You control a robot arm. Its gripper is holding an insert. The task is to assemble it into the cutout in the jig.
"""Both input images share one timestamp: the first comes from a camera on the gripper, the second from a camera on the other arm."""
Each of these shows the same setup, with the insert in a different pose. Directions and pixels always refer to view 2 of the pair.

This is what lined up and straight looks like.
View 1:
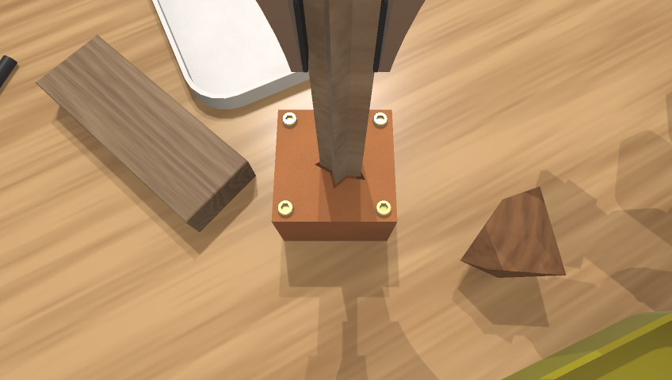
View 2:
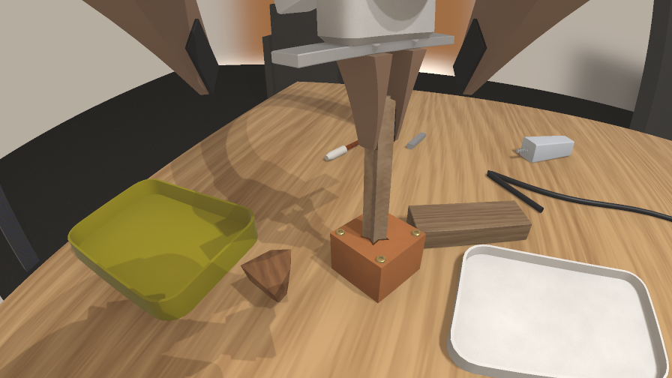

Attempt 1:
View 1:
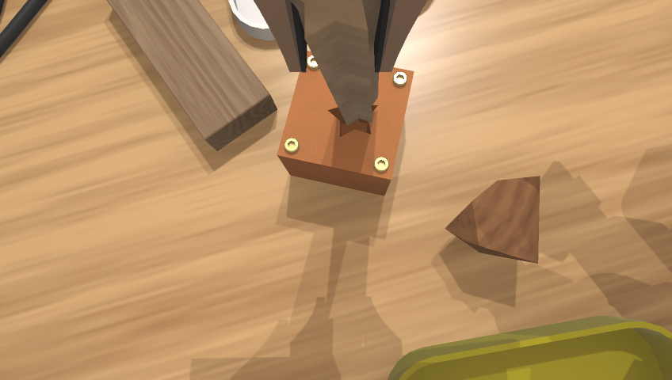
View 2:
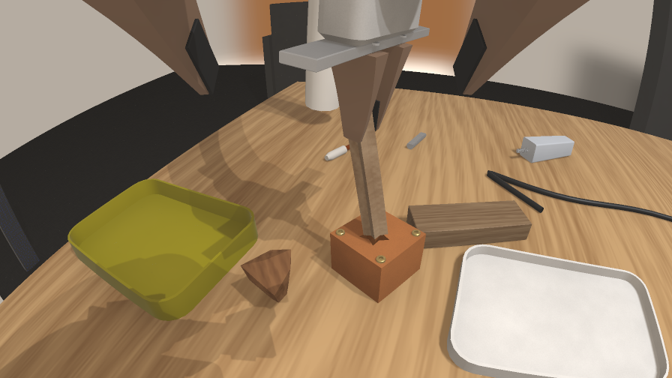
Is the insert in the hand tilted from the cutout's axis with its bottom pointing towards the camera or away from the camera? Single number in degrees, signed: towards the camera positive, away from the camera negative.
9

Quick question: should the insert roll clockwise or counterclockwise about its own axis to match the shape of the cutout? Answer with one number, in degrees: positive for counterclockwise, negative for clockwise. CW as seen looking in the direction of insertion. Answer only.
0

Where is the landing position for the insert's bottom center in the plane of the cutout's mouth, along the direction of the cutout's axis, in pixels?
(375, 237)

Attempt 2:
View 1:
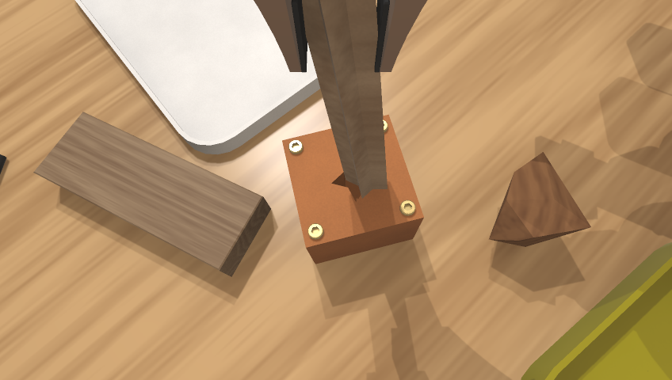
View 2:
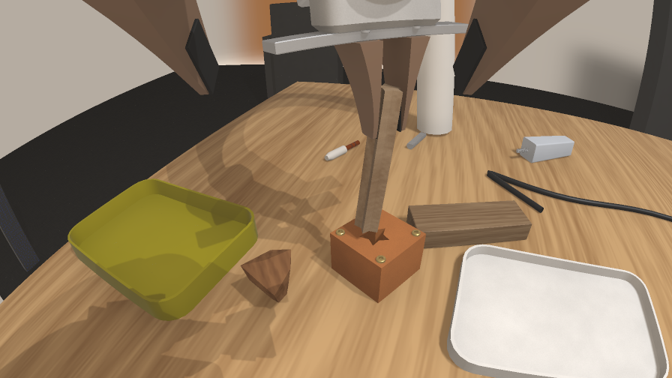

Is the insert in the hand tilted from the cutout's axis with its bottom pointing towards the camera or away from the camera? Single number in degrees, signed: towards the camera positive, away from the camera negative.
0

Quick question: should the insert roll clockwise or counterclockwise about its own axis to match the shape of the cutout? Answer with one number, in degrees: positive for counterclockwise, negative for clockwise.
13

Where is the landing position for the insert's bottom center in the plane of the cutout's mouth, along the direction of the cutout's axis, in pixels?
(366, 234)
